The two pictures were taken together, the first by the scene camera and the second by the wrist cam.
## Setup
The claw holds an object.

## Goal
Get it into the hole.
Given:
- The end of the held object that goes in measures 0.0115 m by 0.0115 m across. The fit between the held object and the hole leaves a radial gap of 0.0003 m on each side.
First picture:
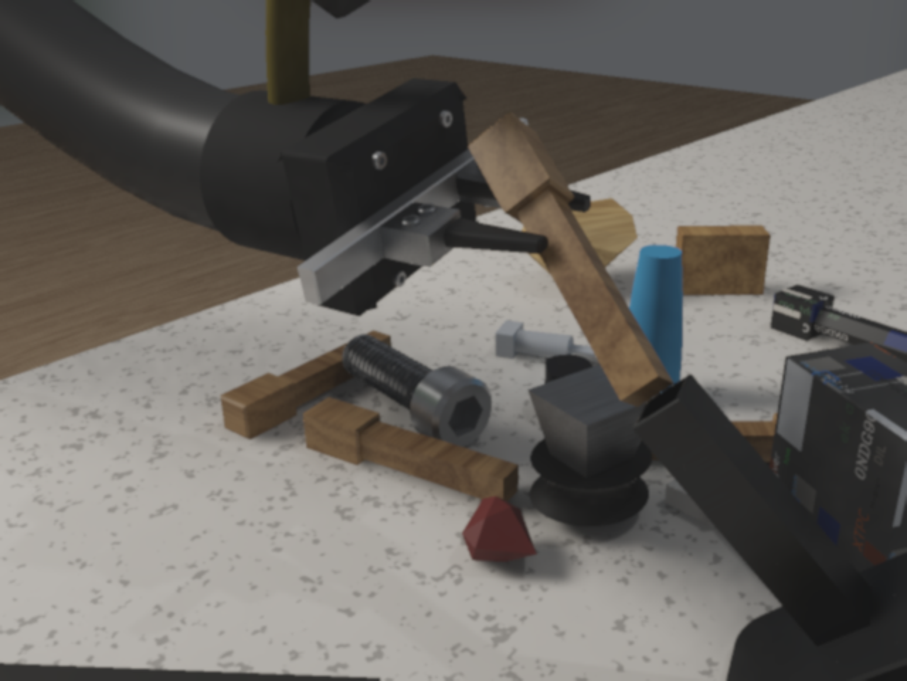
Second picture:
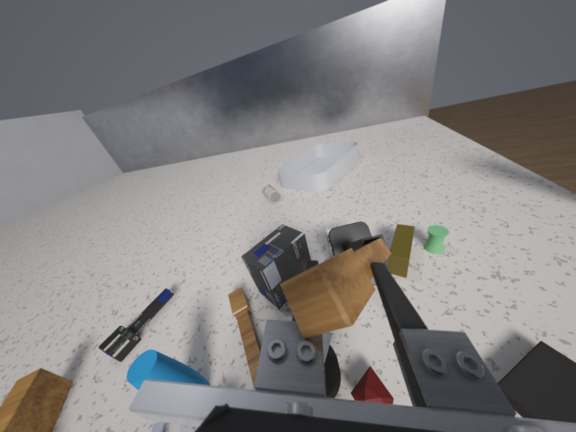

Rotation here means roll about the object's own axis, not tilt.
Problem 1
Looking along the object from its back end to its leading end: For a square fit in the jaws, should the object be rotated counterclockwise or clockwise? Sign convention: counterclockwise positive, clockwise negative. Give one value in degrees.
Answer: -32
